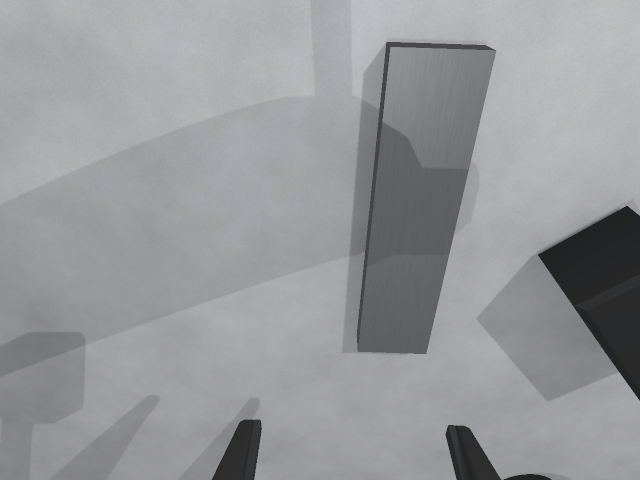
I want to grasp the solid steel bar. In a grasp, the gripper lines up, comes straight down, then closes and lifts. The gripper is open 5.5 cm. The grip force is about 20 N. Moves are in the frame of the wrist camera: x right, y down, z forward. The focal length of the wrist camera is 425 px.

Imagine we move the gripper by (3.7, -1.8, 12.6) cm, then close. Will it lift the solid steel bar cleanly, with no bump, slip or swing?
No.

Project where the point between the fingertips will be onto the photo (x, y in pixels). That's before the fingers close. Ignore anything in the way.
(398, 302)

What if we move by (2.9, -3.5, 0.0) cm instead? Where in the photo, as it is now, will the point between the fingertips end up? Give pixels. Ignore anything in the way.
(451, 308)

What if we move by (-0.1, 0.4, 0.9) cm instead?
(347, 425)

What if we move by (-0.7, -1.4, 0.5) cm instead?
(331, 374)
